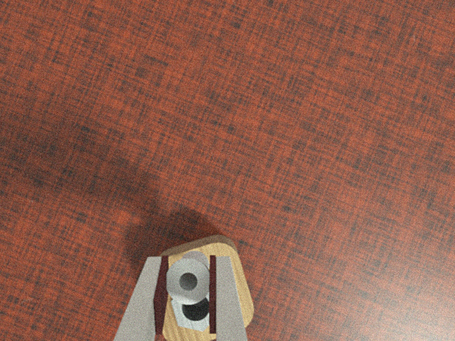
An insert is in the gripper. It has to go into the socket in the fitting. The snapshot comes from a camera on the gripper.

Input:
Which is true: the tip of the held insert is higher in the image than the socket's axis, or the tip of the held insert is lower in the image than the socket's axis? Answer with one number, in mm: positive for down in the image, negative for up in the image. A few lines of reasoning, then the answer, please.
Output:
Leading end at [194, 265], socket at [195, 307]
Gap along the axis ≈ 13.1 mm
Pushed straight in, it lands at [195, 259]
Its miss has a component of 47.7 px up in the image
Scale that way ≈ 2.17 px/mm
Offset = 47.7 / 2.17 = 22.0 mm
Answer: -22.0

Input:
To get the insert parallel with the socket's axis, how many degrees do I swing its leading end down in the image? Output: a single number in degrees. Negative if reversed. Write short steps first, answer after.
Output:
Leading end at [194, 265]
20 mm back along its center line: [189, 277]
If it were straight, that would be at [192, 275]
The difference has a component of 1.3 px down in the image
At about 2.59 px/mm, that's 1.3 / 2.59 = 0.5 mm
Its tail end leans asin(0.5 / 20) = 1° that way, so its leading end points up in the image
Answer: 1
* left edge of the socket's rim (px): [181, 307]
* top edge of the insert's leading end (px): [194, 250]
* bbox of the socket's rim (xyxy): [181, 293, 209, 321]
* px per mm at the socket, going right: 2.2
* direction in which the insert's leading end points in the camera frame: [0.01, -0.01, 1.00]
